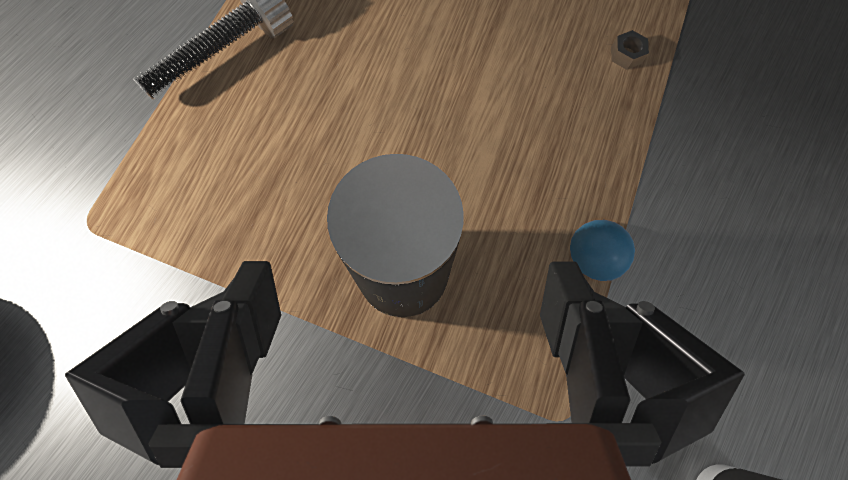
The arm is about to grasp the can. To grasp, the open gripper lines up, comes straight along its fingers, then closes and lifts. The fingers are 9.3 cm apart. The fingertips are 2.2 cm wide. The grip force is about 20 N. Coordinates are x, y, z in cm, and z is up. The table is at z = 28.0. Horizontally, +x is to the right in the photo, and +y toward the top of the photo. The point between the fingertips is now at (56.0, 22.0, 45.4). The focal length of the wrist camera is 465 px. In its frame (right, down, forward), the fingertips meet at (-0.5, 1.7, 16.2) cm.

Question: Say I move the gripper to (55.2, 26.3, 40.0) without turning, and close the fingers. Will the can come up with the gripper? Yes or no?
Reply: Yes
